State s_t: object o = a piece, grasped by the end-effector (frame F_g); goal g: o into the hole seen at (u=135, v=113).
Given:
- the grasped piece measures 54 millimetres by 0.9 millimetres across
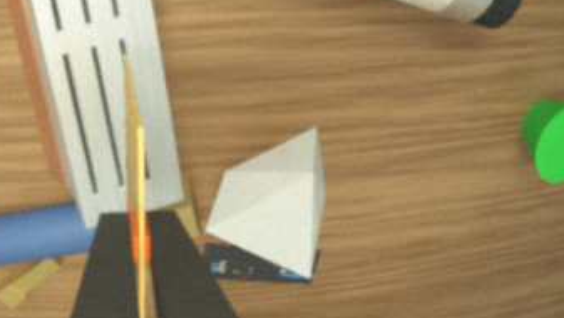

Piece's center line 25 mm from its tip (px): (129, 159)
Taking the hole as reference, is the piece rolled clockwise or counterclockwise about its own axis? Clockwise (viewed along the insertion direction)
Clockwise
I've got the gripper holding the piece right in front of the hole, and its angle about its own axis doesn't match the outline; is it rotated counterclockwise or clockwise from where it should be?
It's rotated 10.0° clockwise from where it should be.
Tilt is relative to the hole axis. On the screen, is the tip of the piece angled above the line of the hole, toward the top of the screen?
No
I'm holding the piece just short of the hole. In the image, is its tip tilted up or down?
Down
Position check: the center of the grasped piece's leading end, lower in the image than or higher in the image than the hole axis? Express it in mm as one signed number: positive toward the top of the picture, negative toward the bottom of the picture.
-1.9
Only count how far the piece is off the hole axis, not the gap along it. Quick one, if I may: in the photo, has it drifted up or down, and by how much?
Down, 1.9 mm
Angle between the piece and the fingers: 0.0 degrees
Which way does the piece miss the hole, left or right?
left
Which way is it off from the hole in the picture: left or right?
Left
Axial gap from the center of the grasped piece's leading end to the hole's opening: 14.4 mm
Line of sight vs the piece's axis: 16.7 degrees
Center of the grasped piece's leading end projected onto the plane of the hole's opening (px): (116, 120)
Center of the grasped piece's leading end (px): (126, 135)
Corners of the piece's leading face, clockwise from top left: (123, 58), (126, 58), (129, 206), (126, 206)
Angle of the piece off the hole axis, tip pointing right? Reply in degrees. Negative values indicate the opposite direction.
12.9
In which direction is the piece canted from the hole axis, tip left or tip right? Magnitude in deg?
12.9 degrees right
